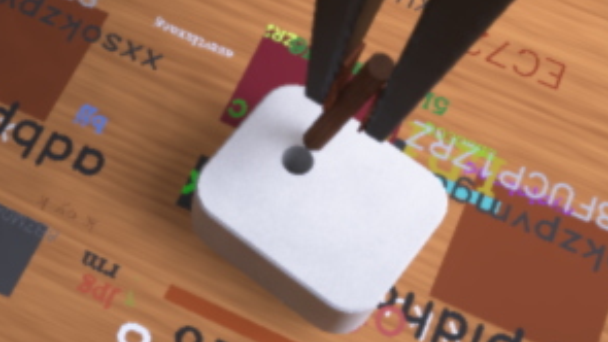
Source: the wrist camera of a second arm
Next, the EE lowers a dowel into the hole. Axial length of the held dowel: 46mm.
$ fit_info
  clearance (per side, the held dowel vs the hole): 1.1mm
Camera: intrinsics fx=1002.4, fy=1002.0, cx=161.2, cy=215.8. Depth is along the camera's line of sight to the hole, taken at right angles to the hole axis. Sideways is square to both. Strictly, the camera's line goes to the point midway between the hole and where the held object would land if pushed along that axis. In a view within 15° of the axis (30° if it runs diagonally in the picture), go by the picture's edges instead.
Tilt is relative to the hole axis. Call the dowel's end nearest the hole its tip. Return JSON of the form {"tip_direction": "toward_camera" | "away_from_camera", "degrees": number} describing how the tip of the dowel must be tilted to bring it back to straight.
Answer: {"tip_direction": "toward_camera", "degrees": 3}

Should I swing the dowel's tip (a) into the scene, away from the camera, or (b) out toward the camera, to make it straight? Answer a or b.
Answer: b

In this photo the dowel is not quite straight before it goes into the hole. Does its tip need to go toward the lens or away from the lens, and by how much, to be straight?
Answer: Toward the lens, 3°

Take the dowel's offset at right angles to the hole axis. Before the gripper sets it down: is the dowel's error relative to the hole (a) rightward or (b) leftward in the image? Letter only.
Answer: a

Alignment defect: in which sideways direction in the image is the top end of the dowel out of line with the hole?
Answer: Right

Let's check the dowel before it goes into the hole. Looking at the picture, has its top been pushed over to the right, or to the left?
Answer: Right

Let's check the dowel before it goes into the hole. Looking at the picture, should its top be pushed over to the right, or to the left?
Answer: Left

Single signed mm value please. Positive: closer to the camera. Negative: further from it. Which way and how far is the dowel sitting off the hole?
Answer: -6.7
